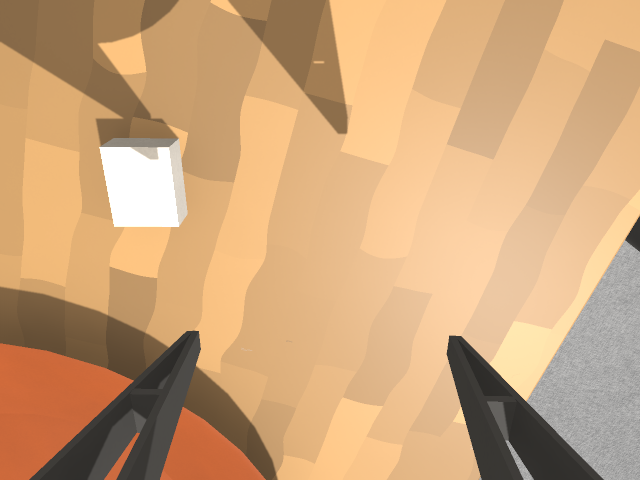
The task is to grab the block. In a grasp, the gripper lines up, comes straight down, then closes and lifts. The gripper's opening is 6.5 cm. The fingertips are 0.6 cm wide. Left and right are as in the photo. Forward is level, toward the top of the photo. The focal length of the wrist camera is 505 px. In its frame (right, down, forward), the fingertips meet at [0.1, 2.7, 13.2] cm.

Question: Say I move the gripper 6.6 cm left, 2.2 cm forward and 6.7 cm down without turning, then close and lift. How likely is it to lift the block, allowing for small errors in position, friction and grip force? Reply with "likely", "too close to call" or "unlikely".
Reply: likely

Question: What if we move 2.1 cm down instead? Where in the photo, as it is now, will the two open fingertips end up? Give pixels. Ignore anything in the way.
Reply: [216, 298] and [432, 302]

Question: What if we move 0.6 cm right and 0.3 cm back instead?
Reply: [223, 348] and [469, 353]

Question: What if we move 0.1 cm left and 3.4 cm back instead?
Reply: [206, 436] and [430, 441]

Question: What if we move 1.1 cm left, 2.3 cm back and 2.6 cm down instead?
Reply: [193, 350] and [391, 354]

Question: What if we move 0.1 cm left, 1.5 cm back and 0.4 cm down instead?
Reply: [205, 375] and [437, 379]

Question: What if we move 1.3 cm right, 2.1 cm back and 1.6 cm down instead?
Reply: [261, 365] and [472, 369]

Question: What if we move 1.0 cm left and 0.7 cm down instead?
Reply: [170, 323] and [406, 328]
